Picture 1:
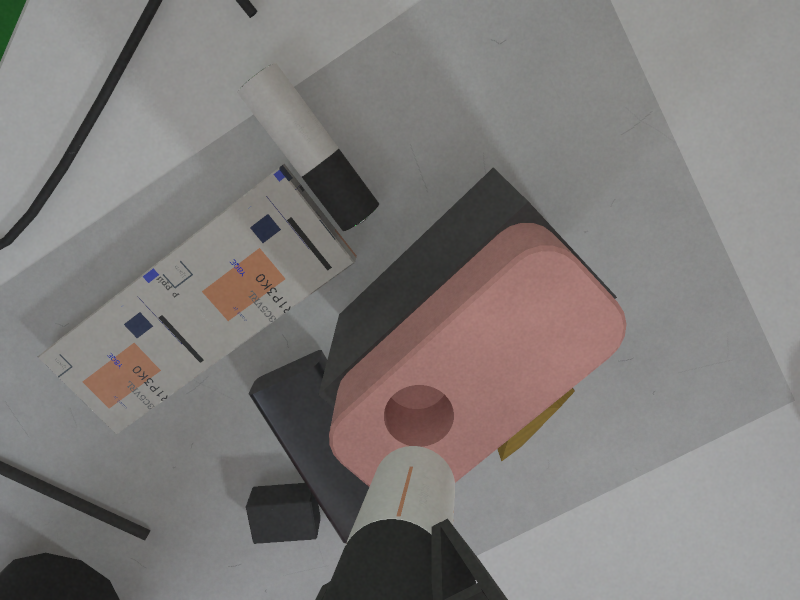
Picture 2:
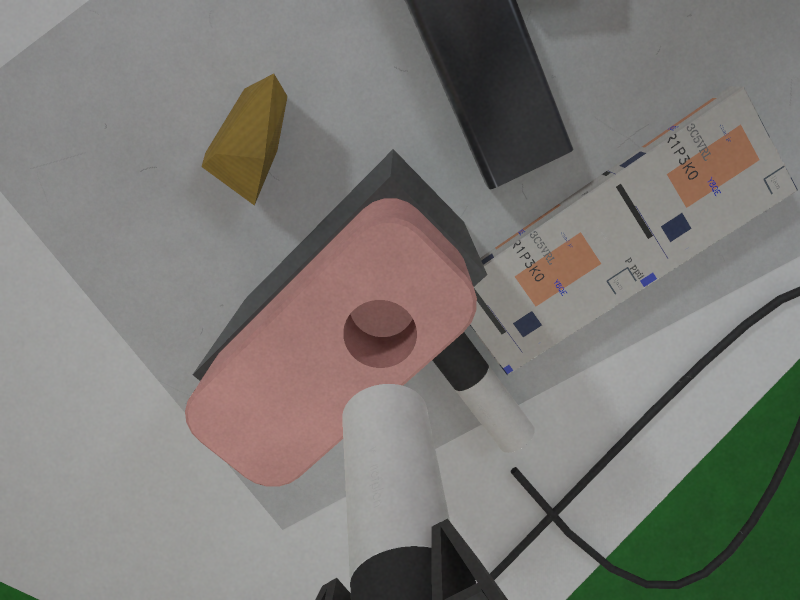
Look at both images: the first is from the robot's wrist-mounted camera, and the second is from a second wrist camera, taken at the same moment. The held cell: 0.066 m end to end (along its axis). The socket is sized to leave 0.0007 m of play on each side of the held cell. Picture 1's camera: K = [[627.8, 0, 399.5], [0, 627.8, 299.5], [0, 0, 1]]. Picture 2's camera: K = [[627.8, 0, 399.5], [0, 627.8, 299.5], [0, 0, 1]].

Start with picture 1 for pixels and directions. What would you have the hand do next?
Swing the held cell's back end 6° right and 15° farther from the camera, pivoting on its tip. Move the held cell 2 mm right and 4 mm farther from the camera. Then slide it straight in.
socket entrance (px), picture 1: (418, 416)
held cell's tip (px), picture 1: (414, 485)
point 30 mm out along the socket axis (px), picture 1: (422, 481)
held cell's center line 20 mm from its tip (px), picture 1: (405, 524)
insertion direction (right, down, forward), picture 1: [0.00, -0.33, 0.94]
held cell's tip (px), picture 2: (384, 414)
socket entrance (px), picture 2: (380, 334)
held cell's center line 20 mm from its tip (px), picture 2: (394, 490)
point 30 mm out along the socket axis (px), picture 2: (376, 386)
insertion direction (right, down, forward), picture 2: [0.00, -0.33, 0.94]
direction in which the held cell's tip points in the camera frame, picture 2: [-0.11, -0.56, 0.82]
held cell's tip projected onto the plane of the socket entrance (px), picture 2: (387, 346)
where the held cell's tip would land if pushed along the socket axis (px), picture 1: (411, 405)
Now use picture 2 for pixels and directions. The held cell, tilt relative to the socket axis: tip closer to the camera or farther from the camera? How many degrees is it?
14° closer
